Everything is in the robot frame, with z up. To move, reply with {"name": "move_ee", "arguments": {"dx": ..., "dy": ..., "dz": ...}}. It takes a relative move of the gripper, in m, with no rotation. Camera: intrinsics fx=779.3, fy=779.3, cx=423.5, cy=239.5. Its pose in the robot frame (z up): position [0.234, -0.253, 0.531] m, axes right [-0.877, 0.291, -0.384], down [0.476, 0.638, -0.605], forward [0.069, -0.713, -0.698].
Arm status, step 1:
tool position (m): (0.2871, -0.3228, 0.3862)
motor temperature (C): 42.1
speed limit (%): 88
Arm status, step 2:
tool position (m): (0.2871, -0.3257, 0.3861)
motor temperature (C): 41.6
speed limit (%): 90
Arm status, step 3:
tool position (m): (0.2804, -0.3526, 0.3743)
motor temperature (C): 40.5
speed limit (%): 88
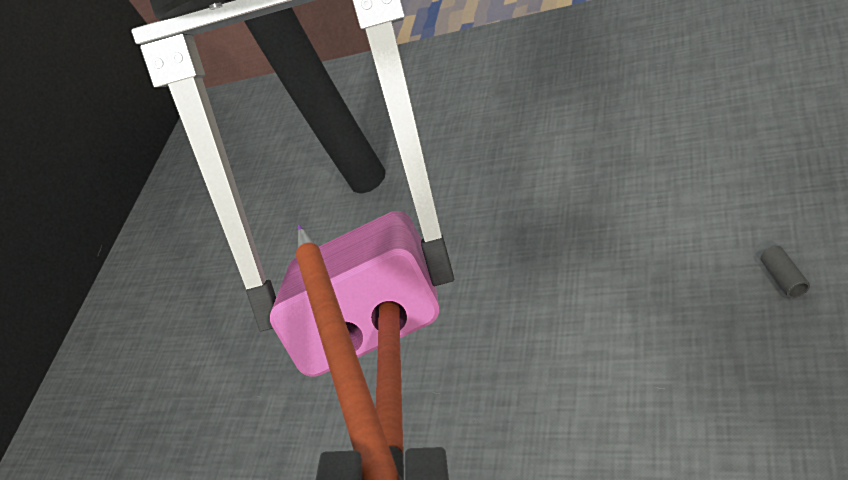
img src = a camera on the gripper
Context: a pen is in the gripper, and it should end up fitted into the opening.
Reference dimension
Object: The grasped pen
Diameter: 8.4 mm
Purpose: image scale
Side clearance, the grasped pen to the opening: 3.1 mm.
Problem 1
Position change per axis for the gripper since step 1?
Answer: (-0.0067, -0.0298, -0.0119)
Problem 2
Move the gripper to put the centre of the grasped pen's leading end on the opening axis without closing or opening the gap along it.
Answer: {"name": "move_ee", "arguments": {"dx": 0.0133, "dy": 0.0248, "dz": -0.0478}}
